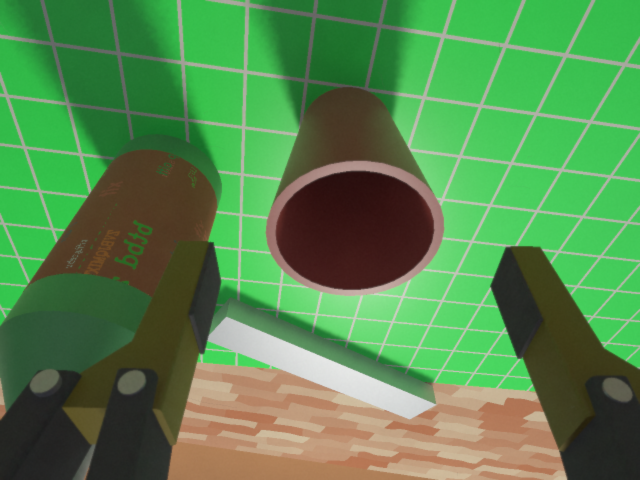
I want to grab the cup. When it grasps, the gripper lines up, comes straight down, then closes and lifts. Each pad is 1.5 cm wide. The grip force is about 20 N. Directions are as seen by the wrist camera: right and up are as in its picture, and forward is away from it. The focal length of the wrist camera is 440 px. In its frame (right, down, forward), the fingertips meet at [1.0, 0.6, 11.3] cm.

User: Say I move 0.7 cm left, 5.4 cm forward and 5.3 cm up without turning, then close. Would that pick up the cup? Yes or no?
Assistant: No

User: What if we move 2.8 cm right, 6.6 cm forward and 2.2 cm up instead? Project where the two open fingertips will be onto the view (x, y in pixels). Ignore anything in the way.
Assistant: [323, 200] and [499, 202]

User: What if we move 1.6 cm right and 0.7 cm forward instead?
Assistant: [281, 259] and [543, 264]

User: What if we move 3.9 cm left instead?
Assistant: [65, 262] and [344, 266]

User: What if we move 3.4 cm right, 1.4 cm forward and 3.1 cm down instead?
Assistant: [346, 366] and [595, 370]

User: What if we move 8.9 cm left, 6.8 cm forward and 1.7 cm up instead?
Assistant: [39, 212] and [215, 215]

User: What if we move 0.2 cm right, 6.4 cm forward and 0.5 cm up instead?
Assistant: [260, 241] and [439, 244]

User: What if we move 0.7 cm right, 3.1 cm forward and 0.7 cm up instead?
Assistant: [261, 236] and [480, 239]
